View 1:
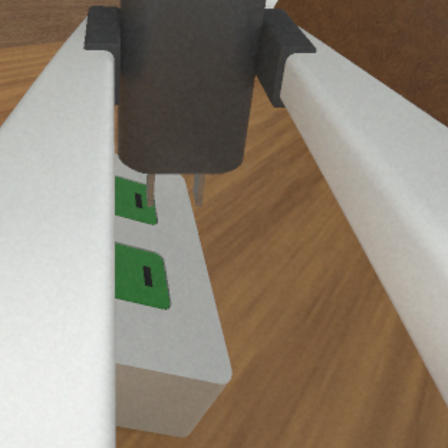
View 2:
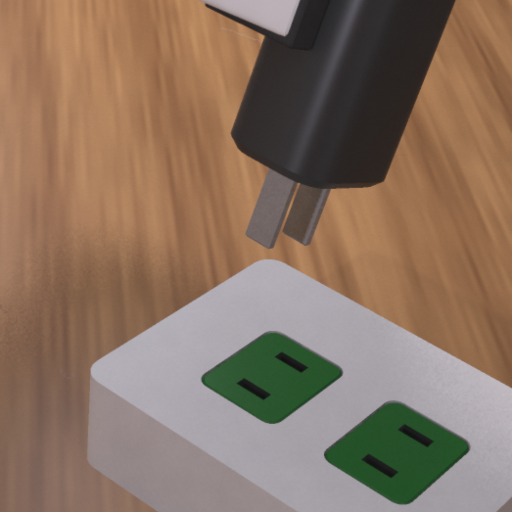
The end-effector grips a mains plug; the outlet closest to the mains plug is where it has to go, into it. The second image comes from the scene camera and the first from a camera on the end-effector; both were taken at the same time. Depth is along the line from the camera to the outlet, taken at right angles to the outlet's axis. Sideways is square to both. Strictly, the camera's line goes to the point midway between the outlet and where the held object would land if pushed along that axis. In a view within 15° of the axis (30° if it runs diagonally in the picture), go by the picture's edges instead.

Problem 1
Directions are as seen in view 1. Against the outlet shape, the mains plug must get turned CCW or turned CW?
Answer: CCW
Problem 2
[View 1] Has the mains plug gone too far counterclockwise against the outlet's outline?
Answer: No
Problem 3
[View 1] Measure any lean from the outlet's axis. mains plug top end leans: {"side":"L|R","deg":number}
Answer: {"side":"L","deg":19}
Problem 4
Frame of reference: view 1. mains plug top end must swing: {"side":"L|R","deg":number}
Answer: {"side":"R","deg":19}
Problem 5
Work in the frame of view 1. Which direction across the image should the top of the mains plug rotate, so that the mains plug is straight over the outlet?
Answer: Right
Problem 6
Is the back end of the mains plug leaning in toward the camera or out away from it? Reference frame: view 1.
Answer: toward
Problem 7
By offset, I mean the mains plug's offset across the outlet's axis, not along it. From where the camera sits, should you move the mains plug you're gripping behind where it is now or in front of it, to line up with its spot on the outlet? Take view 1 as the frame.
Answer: Behind
